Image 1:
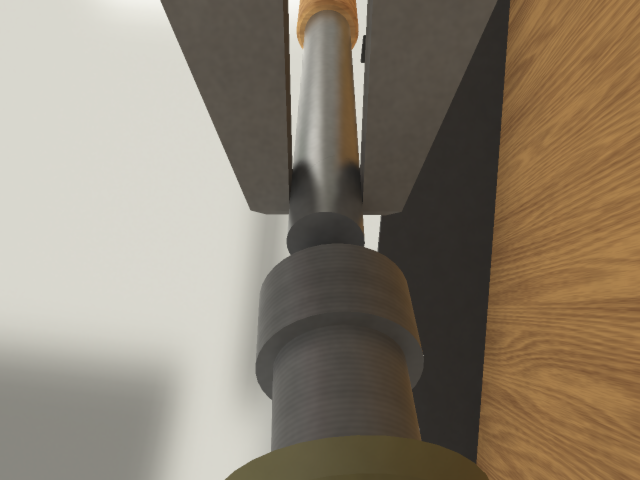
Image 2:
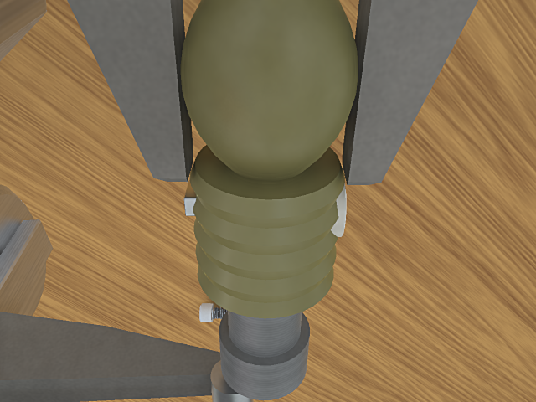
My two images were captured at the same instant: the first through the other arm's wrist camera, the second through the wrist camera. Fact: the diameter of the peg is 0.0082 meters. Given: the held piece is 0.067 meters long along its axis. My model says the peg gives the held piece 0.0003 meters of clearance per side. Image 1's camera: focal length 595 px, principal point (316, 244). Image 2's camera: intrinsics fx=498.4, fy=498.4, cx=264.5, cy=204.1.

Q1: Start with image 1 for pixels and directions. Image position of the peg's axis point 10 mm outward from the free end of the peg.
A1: (324, 313)

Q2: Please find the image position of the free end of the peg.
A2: (325, 243)

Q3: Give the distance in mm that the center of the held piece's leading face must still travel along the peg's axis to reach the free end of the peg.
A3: 2.4 mm

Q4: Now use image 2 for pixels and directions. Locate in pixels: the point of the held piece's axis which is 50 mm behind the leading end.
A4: (268, 115)

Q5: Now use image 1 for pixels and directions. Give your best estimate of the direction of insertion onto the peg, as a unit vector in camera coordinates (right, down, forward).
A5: [0.02, -0.65, 0.76]

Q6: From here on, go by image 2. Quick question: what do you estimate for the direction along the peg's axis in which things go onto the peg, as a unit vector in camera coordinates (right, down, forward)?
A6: [-0.03, 0.80, 0.60]

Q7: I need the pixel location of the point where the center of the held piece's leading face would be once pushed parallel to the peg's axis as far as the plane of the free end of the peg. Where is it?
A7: (263, 371)

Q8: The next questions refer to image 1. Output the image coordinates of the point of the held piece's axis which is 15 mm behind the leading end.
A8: (343, 419)

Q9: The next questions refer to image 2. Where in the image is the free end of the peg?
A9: (232, 375)

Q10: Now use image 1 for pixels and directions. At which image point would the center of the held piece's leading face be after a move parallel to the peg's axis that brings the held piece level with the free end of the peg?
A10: (333, 283)

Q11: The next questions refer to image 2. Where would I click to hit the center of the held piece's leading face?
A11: (263, 363)

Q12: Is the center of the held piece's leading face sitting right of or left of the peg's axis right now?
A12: right

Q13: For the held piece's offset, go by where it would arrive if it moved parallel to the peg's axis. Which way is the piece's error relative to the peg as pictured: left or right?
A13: Right

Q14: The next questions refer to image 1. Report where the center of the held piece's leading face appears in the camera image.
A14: (334, 299)

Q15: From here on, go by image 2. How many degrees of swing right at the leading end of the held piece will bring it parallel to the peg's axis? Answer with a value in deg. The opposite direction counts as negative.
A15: -1

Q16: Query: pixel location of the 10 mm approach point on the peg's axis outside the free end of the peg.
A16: (231, 341)

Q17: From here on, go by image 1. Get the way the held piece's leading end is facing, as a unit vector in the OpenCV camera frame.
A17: [-0.03, -0.64, 0.77]

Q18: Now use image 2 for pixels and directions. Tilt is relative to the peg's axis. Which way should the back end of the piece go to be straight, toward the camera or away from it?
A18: Toward the camera, by 3°.

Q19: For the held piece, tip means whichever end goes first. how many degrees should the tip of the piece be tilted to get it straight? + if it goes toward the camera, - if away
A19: -3°

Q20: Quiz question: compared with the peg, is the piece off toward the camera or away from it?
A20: Away from it

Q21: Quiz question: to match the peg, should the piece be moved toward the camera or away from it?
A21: Toward it

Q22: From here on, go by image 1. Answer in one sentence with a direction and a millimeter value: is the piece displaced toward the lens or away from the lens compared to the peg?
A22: It is displaced 5.9 mm away from the lens.
